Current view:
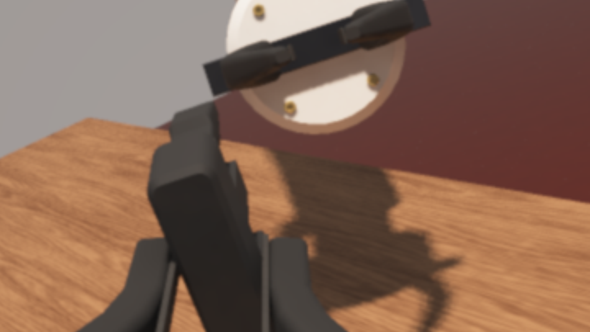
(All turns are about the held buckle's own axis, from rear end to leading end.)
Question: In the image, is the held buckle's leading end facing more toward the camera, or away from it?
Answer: away
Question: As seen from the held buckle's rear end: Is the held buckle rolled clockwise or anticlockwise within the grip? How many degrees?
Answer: anticlockwise, 19°
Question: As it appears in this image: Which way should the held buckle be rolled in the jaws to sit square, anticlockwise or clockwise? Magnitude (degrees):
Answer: clockwise, 19°
